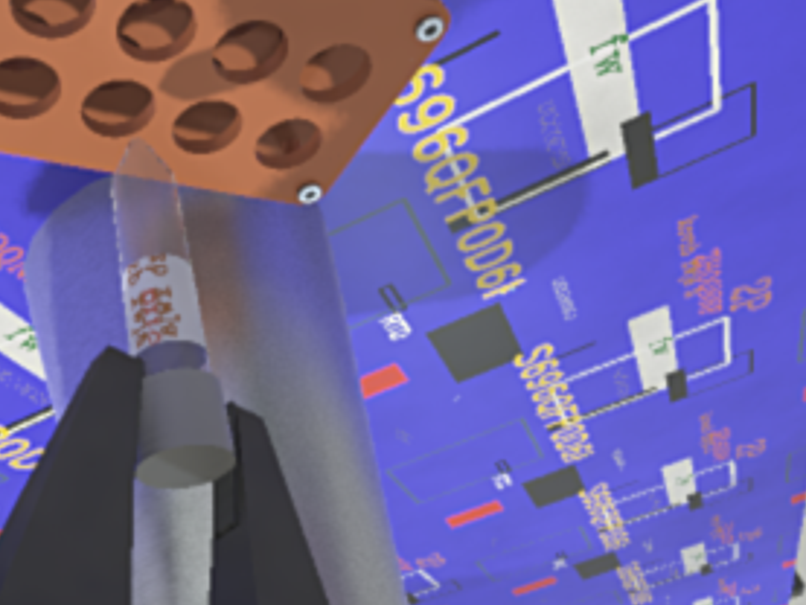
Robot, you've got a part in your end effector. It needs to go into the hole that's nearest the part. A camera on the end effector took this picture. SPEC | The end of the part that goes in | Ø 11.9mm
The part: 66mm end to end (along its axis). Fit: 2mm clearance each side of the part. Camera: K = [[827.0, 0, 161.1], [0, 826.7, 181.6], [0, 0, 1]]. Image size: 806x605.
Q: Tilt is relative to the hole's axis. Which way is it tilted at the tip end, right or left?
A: right
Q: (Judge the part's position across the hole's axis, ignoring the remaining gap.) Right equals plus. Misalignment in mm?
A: 2.2 mm
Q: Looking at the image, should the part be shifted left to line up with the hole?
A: Yes
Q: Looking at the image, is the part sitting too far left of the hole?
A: No
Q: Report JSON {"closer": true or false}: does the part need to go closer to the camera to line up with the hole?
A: {"closer": false}
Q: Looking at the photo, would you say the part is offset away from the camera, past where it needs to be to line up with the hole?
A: No
